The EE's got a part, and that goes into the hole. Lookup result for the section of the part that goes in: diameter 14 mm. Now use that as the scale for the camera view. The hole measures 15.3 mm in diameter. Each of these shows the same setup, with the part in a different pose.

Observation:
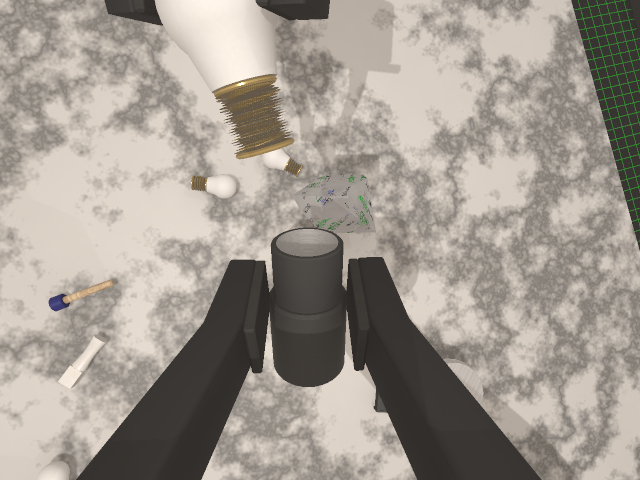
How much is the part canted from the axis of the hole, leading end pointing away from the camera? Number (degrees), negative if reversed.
-6

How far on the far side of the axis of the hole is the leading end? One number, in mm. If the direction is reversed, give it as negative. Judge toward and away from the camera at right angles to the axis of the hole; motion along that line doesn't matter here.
2.1

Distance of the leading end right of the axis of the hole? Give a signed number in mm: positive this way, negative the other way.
-8.7
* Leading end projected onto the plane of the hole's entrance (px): [271, 239]
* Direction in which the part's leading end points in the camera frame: [0.26, 0.90, 0.35]

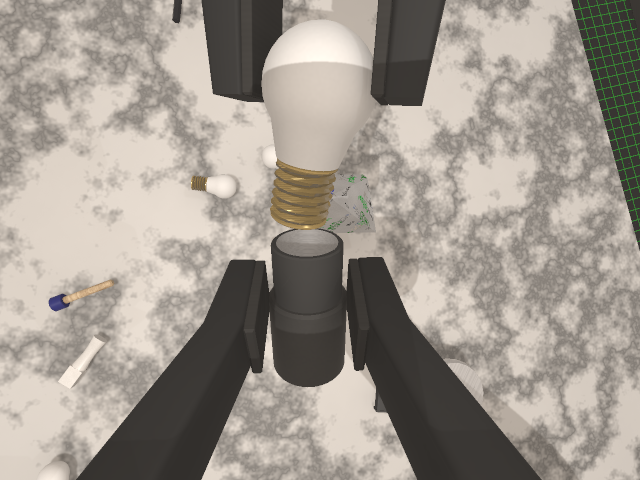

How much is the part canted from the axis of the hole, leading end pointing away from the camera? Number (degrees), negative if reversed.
3

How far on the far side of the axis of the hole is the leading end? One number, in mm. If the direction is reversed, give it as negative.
0.2

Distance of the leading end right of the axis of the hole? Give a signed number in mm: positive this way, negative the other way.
-2.0
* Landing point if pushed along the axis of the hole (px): [299, 241]
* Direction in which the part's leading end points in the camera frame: [-0.18, 0.86, 0.47]

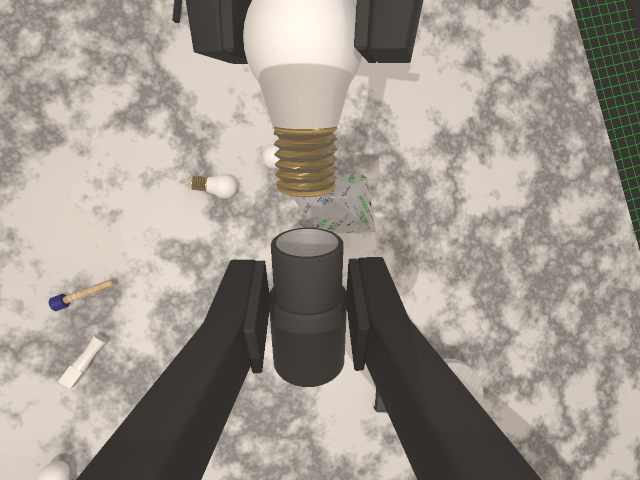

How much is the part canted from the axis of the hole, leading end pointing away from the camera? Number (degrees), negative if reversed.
0

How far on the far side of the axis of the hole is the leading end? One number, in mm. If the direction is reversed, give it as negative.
0.0

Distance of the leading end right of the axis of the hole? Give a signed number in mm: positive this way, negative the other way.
0.0
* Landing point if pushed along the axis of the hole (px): [307, 241]
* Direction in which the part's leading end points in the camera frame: [0.00, 0.90, 0.44]

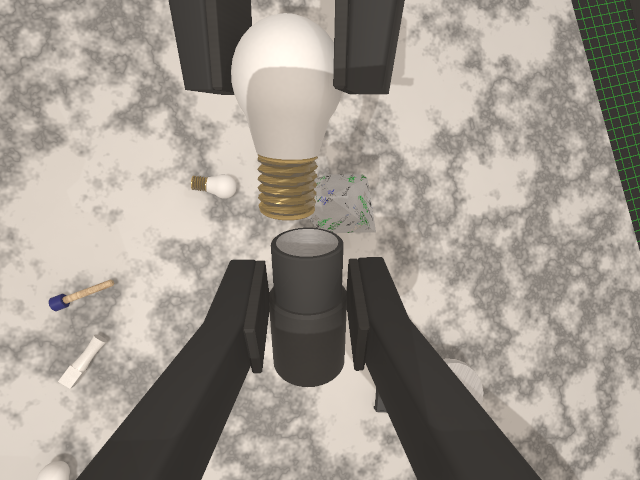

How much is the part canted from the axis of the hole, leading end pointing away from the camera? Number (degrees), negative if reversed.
1

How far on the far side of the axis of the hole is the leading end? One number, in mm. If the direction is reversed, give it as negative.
2.7

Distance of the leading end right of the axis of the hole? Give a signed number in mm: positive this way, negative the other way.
-4.6
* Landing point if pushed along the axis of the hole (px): [288, 237]
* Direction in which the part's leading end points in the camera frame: [-0.05, 0.89, 0.44]

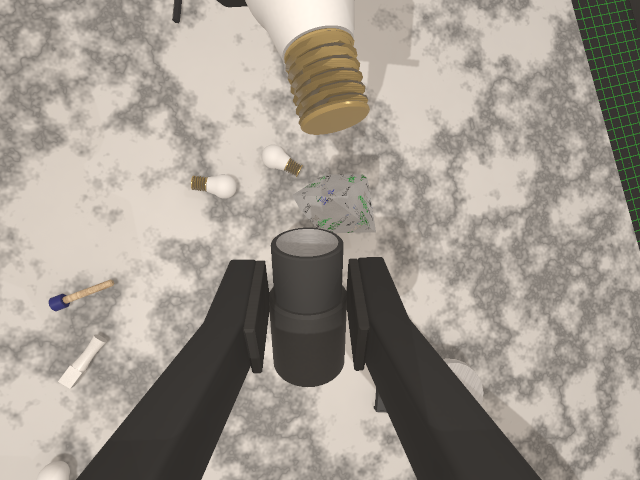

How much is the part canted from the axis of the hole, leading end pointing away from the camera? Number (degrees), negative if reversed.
-26

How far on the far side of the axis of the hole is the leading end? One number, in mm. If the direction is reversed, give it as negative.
-7.6

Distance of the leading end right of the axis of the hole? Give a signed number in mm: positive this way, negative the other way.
6.0
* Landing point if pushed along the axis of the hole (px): [332, 256]
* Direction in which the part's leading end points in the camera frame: [0.24, 0.97, -0.01]
